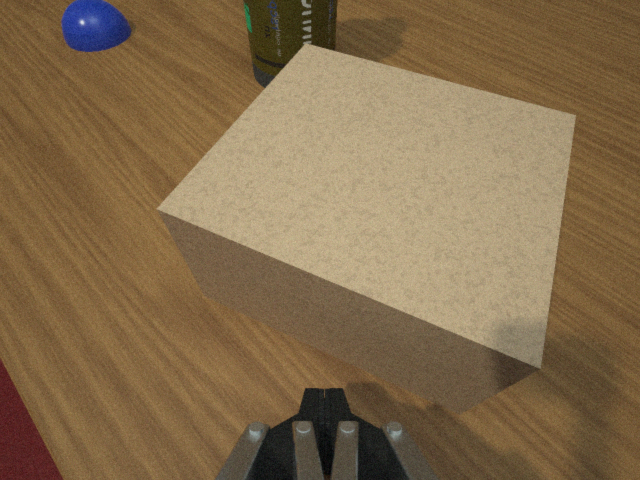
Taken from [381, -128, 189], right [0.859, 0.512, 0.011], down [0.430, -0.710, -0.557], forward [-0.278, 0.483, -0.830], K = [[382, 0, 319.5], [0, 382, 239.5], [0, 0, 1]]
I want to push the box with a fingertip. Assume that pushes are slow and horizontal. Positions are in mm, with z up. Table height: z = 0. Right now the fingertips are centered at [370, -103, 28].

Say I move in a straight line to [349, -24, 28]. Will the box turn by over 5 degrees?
No

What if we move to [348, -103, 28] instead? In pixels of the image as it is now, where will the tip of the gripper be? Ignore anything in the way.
[276, 381]
